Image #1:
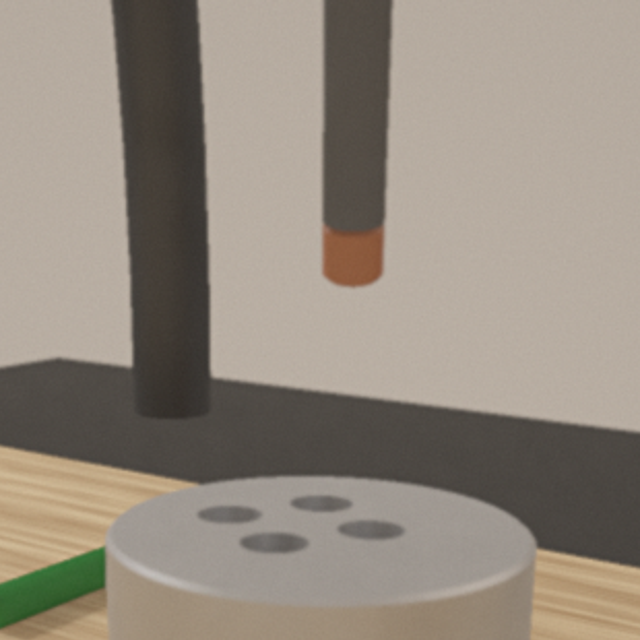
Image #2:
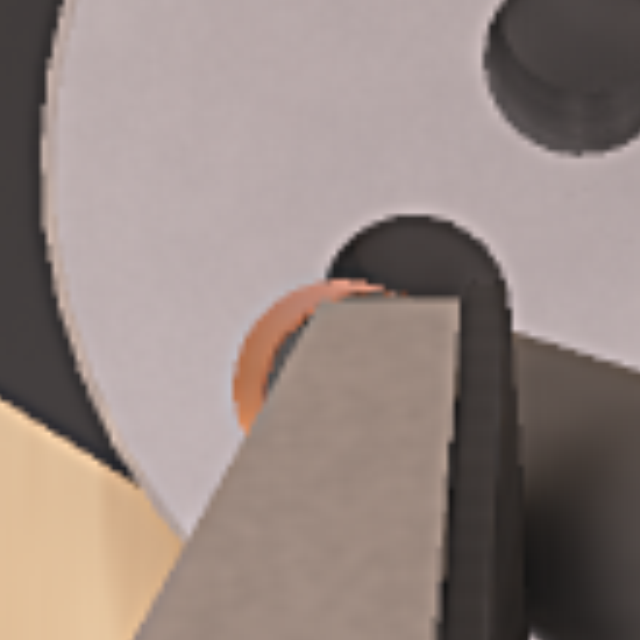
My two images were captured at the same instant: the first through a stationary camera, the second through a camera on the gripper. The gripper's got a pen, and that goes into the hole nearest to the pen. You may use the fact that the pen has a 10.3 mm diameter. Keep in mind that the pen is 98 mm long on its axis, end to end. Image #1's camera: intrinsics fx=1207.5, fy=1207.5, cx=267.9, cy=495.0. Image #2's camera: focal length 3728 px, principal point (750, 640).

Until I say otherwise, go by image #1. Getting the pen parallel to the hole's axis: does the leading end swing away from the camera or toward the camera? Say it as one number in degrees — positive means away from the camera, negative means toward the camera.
-17
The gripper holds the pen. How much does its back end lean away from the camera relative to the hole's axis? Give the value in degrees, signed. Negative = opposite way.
-17
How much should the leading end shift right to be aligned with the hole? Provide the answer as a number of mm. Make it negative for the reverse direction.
-4.4
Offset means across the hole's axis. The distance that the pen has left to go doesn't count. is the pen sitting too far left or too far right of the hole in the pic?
too far right
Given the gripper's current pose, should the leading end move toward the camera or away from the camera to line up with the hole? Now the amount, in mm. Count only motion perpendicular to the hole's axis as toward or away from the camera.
away, 0.5 mm
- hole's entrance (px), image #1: (321, 503)
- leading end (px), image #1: (352, 278)
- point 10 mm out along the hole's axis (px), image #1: (322, 447)
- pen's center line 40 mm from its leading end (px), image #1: (357, 24)
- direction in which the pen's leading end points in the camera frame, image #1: [0.02, 0.85, 0.53]
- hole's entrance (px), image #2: (415, 308)
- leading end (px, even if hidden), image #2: (335, 385)
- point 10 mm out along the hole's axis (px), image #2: (405, 343)
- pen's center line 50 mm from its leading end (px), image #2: (596, 508)
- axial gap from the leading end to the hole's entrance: 39.2 mm
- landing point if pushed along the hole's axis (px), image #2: (387, 238)
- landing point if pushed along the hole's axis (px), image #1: (346, 504)
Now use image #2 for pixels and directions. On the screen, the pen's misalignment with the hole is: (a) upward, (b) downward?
(a) upward
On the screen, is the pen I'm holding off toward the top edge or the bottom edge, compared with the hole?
top
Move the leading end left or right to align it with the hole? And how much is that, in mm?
right, 1.5 mm
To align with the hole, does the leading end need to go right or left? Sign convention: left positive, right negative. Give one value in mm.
-1.5
